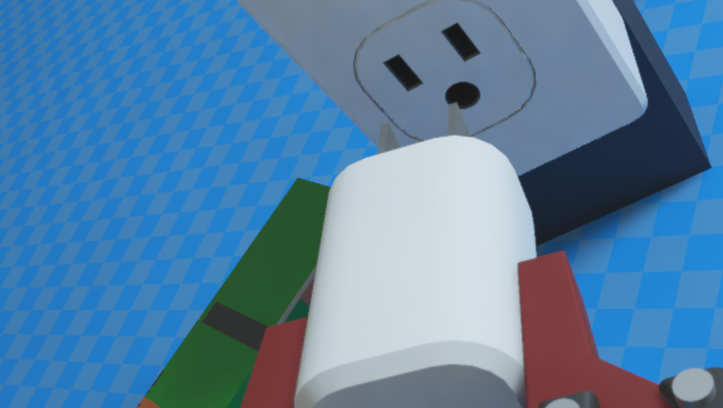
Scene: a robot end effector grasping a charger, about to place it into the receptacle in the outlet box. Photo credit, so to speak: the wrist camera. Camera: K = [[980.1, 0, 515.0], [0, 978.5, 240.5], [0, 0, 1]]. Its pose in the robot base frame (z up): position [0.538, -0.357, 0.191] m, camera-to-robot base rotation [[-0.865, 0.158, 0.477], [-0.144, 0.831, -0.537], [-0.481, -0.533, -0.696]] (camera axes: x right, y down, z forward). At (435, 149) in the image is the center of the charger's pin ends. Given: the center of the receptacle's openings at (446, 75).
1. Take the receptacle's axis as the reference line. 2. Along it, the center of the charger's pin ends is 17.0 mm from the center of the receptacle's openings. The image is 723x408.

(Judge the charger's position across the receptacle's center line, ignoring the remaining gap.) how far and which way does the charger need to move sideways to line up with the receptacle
3.4 mm right

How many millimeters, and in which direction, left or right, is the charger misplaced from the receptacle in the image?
3.4 mm, left

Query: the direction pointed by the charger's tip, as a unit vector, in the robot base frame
[0.29, -0.94, -0.16]

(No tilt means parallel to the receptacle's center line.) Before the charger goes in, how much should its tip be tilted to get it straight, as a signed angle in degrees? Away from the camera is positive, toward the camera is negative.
-8°

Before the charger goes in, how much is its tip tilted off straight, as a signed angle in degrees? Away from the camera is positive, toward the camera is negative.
+8°

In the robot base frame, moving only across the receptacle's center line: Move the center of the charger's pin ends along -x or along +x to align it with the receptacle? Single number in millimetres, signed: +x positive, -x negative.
-4.0

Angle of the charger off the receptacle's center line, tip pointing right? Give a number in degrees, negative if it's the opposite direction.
+4

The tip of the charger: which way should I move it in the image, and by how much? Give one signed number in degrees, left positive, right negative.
4°

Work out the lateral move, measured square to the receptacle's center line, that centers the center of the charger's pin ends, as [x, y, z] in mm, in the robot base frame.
[-4.0, -1.2, 0.6]

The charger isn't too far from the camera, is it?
Yes, it is.

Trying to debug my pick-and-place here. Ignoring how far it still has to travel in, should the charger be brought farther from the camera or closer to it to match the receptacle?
Closer

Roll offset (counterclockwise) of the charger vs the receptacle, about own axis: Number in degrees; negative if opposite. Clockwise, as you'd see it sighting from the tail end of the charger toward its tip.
-12

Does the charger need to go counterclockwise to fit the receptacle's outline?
Yes
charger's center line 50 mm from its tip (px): (427, 355)
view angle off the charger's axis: 36°
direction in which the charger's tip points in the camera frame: [-0.04, -0.65, 0.76]
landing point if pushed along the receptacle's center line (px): (429, 87)
